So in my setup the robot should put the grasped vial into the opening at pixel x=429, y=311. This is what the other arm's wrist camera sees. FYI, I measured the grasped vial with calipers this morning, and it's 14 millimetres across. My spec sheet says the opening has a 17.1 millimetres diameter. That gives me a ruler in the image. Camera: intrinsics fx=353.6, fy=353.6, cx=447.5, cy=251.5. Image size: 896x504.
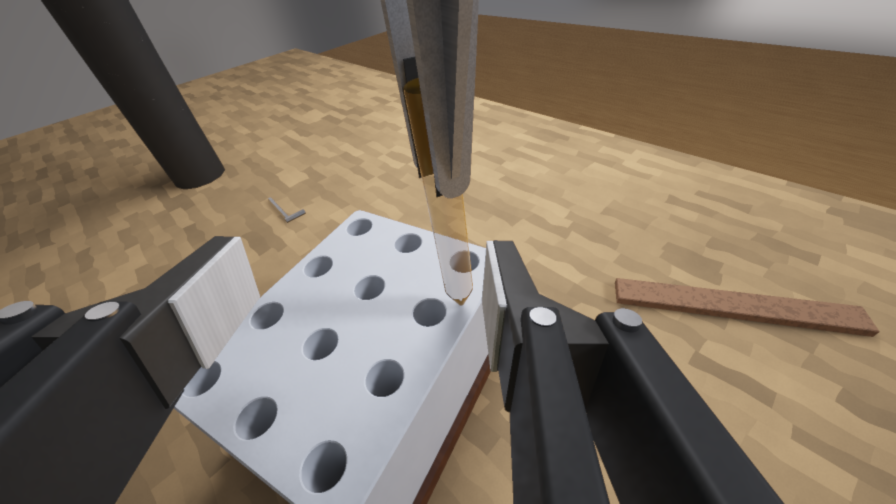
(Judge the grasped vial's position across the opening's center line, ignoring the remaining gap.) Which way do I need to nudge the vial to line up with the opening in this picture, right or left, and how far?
Left, 17 mm
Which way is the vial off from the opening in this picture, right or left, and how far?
Right, 17 mm
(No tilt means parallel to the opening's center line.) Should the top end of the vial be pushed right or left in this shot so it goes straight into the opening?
Right.
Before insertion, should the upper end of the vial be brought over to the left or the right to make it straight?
right
